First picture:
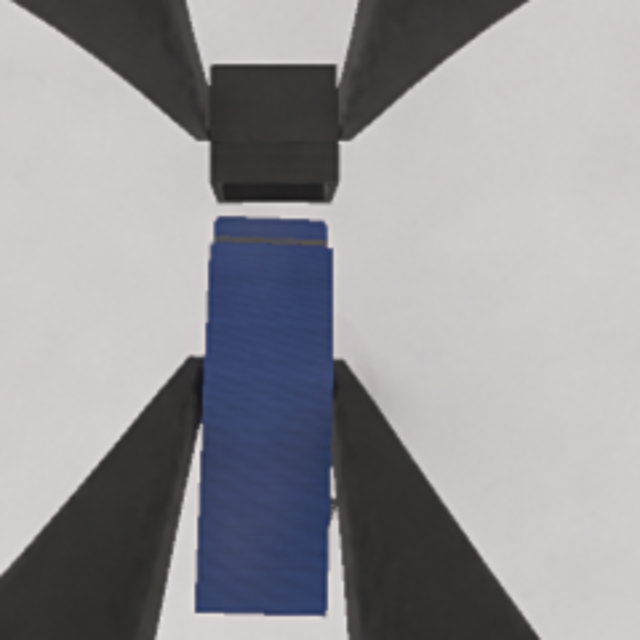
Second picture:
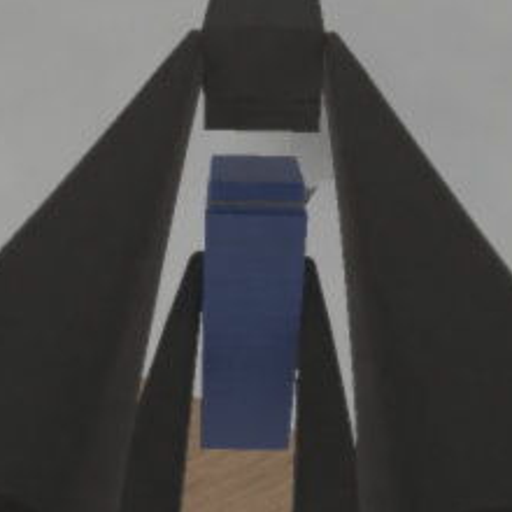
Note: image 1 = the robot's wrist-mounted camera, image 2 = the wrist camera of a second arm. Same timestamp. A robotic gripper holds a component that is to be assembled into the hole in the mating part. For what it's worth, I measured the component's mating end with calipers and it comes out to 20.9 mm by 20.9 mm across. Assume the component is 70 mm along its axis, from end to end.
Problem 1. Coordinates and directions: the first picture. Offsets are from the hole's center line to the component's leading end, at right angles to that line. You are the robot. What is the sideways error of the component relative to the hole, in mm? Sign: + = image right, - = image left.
-1 mm
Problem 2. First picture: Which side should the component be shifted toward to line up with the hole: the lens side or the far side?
the far side
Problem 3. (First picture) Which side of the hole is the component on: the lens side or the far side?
the lens side
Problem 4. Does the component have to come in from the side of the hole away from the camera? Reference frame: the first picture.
No
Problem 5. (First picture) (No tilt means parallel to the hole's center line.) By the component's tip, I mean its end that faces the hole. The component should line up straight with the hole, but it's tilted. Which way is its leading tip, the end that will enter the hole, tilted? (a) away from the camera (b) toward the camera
a
